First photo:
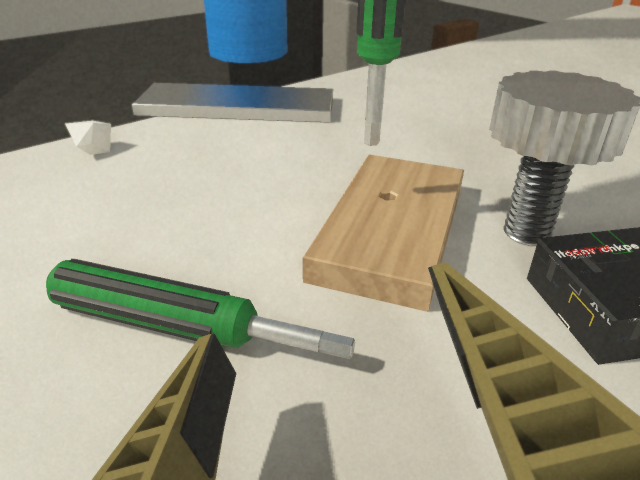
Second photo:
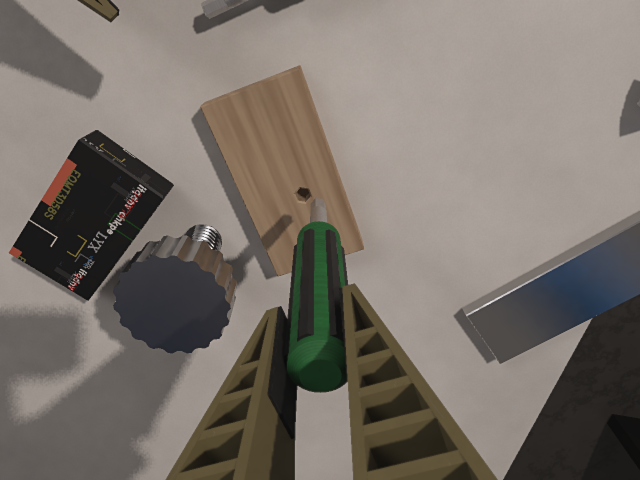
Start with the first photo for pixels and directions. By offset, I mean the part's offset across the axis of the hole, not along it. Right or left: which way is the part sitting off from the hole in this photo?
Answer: left
